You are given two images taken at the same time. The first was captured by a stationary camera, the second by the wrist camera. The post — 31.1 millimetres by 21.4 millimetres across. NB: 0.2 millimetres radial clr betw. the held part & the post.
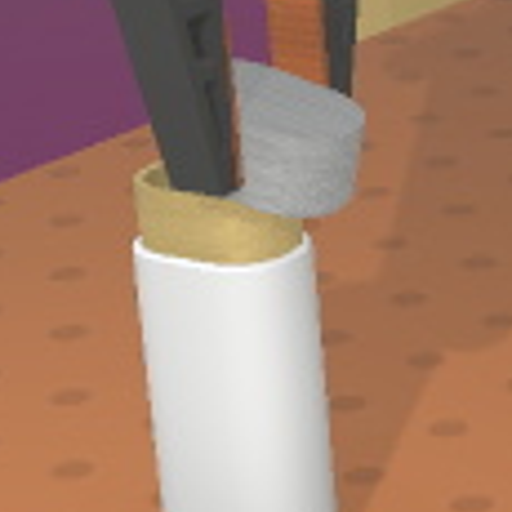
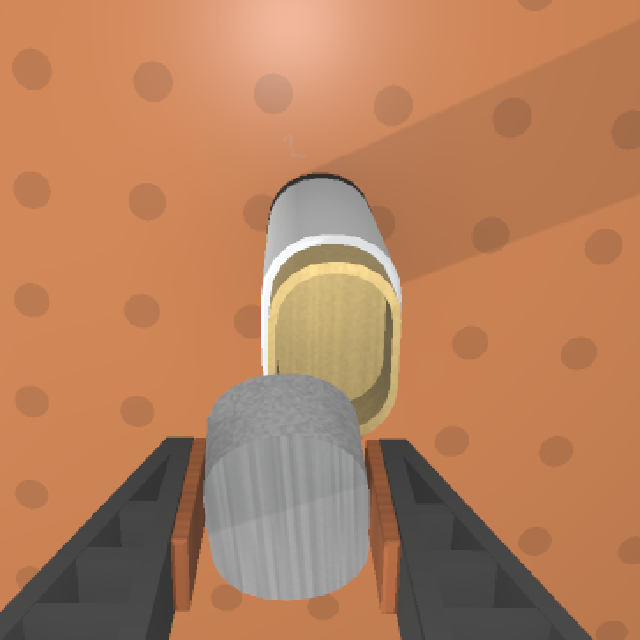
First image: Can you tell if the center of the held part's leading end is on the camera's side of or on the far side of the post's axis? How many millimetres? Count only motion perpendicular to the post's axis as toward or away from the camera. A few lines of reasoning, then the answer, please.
The first image: leading end at x=259, y=177, post at x=215, y=177
The second image: leading end at x=284, y=456, post at x=333, y=354
Let g be the gap along the axis, d the offset away from the first image's camera, and s the offset to the right in the first image
s ≈ 7.9 mm
In the first image it looks -0.6 mm out along the axis: 0.95 g + 0.32 d = -0.6
In the second image it looks -10.2 mm across the axis (right is positive): 0.87 d + 0.49 s = -10.2
Solving: g = 4.8 mm, d = -16.2 mm
Answer: Camera's side, 16.2 mm
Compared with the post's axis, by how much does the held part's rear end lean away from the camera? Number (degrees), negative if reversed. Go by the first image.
-7
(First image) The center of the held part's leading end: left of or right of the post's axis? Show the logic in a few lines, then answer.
Leading end at x=259, y=177, post at x=215, y=177
Gap along the axis ≈ 4.8 mm
Pushed straight on, it lands at x=261, y=202
Its miss has a component of 43.6 px right
Scale that way ≈ 5.55 px/mm
Offset = 43.6 / 5.55 = 7.9 mm
Answer: Right
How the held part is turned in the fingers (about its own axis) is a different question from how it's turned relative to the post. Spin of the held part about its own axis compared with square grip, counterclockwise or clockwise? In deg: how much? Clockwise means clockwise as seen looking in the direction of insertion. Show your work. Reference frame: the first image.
Across its leading end, its midline runs from x=179, y=144 to x=341, y=209
Square in the fingers, that would run from x=182, y=143 to x=337, y=211
So it's rolled about 4° counterclockwise
Answer: Counterclockwise, 4°
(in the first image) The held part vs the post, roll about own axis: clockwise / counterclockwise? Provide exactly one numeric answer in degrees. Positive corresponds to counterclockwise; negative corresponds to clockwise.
4
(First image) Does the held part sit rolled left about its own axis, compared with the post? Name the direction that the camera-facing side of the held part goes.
No
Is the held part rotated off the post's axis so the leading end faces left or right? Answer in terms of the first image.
Left
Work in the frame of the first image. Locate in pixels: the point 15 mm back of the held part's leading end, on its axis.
x=271, y=101
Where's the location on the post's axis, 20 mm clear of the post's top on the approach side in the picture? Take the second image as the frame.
x=340, y=402
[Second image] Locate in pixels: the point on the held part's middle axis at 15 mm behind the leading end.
x=288, y=521
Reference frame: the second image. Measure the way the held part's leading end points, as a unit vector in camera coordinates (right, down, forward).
[-0.02, -0.58, 0.82]
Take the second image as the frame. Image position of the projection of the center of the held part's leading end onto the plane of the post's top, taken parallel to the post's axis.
x=284, y=443
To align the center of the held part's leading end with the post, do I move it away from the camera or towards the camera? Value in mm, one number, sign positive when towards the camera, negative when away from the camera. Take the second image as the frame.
15.6
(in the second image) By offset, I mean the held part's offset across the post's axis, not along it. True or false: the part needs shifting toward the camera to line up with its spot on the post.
True
